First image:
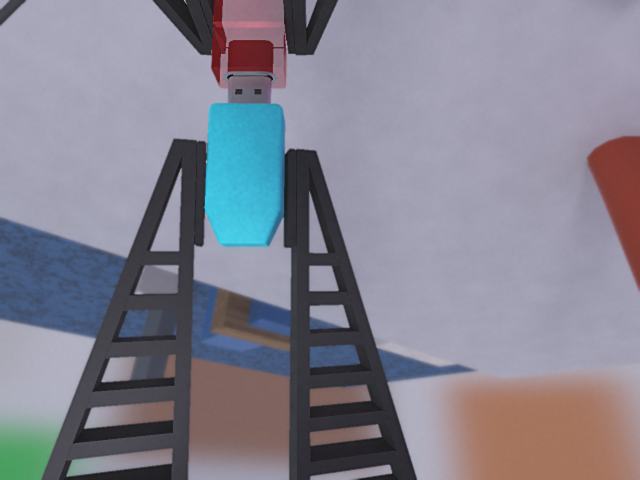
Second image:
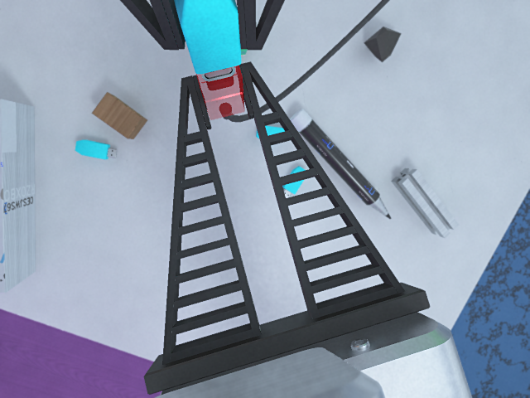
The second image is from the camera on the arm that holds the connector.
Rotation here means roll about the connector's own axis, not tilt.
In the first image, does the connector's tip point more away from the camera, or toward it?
Away
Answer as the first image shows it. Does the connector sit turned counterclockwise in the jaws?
Yes
